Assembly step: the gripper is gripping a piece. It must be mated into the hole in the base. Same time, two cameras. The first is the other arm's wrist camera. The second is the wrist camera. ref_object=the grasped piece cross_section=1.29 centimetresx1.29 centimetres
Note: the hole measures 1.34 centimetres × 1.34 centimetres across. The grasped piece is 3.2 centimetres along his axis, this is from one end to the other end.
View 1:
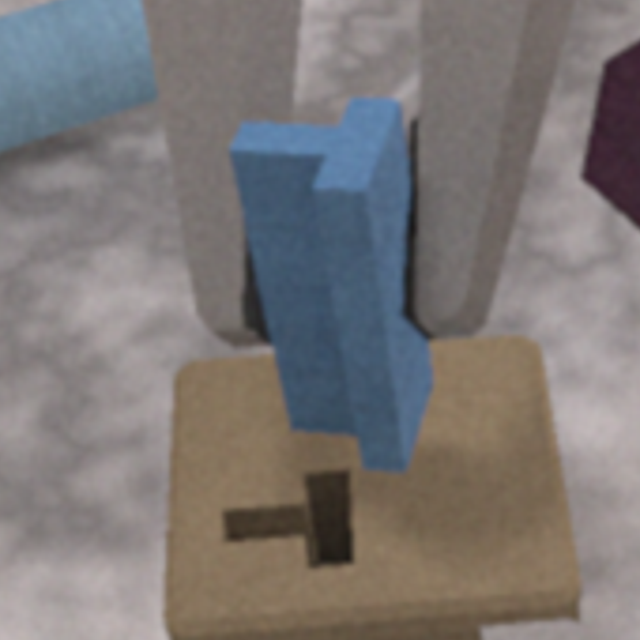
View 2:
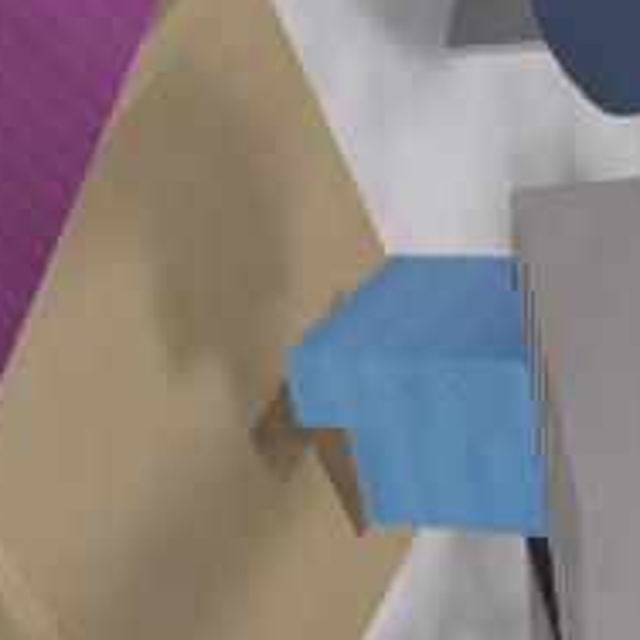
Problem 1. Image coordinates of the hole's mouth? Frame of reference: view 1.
(286,521)
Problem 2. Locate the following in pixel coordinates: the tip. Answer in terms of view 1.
(357,421)
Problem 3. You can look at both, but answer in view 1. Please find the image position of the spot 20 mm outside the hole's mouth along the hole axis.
(260,371)
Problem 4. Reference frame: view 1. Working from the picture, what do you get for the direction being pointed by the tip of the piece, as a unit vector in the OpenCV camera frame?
[0.08, 0.61, 0.79]
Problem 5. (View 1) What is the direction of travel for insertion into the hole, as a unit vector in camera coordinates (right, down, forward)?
[0.03, 0.61, 0.80]
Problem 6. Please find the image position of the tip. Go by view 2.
(361,404)
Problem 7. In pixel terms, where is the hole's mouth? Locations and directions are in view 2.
(337,438)
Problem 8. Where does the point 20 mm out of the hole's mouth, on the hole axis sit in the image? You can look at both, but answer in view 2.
(629,445)
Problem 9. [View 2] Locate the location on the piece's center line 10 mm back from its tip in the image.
(519,413)
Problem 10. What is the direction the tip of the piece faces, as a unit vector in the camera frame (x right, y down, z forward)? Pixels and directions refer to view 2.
[-0.88, -0.01, 0.47]
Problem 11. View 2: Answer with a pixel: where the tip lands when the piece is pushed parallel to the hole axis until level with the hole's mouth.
(249,403)
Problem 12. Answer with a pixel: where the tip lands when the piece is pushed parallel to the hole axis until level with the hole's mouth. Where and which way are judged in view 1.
(363,476)
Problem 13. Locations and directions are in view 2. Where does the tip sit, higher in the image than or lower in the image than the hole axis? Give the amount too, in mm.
2.0 mm higher
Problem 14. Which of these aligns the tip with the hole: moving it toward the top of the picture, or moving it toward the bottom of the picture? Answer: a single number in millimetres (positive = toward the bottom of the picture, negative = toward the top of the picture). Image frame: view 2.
2.0
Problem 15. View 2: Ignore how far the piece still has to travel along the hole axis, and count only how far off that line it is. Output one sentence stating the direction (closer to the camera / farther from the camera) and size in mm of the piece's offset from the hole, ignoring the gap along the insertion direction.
The piece is 9.6 mm closer to the camera.
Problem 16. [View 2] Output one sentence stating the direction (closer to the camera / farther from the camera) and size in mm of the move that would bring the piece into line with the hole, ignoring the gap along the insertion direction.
Move it 9.6 mm farther from the camera.
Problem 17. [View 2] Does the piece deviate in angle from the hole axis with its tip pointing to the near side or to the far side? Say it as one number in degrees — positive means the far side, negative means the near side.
-2
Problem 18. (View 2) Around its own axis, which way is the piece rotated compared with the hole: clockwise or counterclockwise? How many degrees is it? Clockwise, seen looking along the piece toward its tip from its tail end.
16 degrees clockwise
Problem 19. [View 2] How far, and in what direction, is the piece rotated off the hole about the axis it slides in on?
16 degrees clockwise
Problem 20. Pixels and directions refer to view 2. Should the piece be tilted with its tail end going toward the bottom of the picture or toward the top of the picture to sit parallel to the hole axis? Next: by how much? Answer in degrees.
2 degrees up
